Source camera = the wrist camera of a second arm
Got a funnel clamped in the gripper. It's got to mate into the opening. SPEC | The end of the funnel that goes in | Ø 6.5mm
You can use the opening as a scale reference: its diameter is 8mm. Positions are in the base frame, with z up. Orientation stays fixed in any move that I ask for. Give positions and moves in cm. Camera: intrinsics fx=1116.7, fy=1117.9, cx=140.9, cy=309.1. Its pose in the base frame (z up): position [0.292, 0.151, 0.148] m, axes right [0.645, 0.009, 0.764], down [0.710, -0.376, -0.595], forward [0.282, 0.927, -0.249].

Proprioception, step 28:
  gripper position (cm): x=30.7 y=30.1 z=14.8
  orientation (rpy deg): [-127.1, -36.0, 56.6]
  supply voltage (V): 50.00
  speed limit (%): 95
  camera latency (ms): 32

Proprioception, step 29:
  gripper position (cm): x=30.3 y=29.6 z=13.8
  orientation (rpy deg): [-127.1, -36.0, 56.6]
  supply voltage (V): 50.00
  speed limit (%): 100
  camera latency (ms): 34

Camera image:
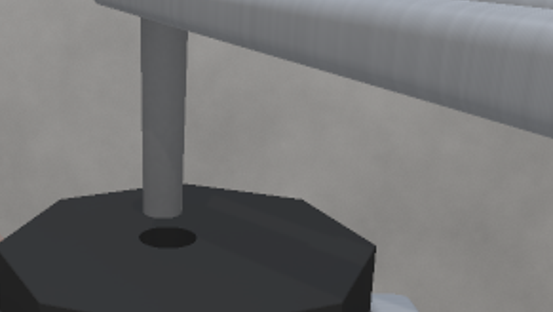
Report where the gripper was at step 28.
x=30.7 y=30.1 z=14.8

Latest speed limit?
100%
